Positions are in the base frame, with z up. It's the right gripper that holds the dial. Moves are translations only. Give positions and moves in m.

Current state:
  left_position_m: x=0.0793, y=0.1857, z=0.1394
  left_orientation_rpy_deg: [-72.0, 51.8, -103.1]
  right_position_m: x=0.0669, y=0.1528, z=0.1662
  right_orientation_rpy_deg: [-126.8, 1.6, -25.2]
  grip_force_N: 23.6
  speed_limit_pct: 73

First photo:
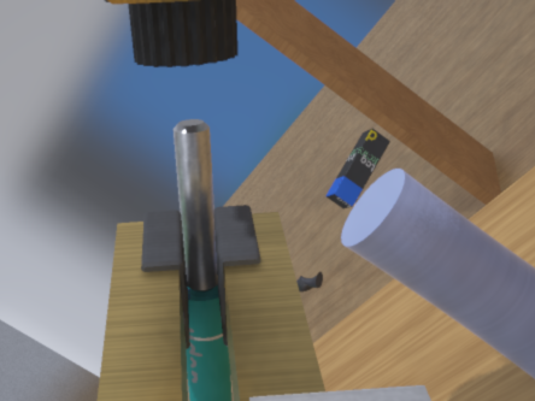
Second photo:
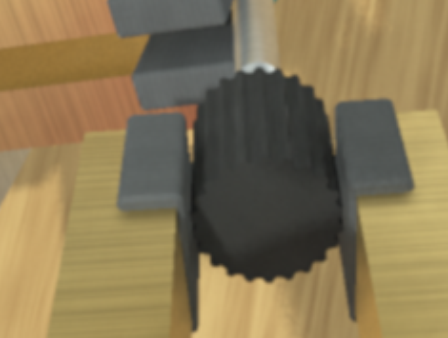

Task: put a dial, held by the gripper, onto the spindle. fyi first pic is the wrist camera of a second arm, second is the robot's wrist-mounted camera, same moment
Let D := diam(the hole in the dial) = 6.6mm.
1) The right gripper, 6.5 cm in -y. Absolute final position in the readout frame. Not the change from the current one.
x=0.0669, y=0.0878, z=0.1662
